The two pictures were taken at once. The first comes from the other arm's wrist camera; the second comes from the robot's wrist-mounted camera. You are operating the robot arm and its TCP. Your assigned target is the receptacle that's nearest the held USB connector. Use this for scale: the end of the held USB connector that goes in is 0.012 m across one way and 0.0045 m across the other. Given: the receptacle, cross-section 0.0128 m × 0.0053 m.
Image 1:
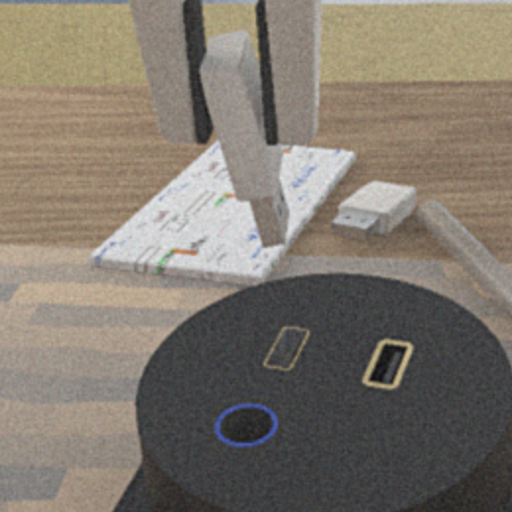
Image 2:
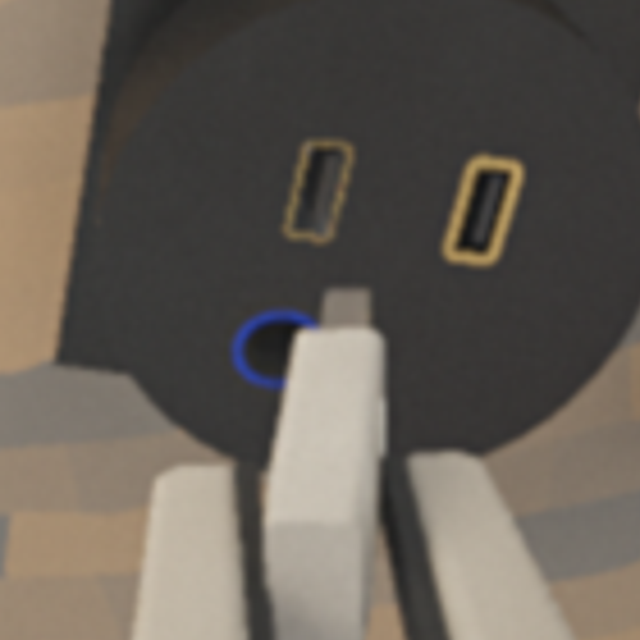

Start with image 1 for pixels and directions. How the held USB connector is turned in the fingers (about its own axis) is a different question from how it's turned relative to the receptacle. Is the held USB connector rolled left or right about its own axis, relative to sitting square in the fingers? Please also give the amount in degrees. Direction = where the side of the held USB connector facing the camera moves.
4 deg right
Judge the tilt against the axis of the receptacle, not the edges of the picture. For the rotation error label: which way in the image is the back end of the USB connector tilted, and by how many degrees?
Left, 10°
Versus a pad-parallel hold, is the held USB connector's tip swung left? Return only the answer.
No
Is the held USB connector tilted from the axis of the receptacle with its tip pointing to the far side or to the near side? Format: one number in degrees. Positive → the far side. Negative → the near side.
-4
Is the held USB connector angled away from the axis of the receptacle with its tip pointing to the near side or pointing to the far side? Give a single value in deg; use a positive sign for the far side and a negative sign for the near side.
-4
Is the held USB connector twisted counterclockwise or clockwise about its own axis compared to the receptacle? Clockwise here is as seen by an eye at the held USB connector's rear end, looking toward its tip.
Counterclockwise
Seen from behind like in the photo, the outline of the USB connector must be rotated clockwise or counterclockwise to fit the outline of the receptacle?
clockwise
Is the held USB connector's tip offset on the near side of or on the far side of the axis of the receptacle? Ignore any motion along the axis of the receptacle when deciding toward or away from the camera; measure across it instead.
Near side
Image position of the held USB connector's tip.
(276, 230)
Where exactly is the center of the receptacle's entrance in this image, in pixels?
(287, 347)
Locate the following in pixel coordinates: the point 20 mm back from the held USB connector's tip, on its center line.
(250, 141)
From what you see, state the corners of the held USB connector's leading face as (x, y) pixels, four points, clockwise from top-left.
(268, 216), (290, 212), (285, 245), (262, 249)
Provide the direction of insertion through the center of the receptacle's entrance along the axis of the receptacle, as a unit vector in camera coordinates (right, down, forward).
[0.02, 0.87, 0.50]
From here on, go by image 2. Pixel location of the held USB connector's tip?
(349, 338)
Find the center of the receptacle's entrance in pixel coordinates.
(318, 191)
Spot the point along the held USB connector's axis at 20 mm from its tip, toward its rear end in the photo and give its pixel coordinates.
(335, 453)
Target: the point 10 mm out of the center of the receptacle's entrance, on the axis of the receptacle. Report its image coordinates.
(328, 230)
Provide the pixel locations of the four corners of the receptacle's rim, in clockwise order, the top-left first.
(308, 142), (350, 148), (328, 238), (287, 232)
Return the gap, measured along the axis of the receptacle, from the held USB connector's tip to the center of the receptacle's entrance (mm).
30.3
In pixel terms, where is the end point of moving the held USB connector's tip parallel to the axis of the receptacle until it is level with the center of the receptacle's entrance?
(318, 203)
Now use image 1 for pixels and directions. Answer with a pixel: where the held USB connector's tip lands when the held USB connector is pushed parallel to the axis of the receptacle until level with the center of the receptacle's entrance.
(285, 353)
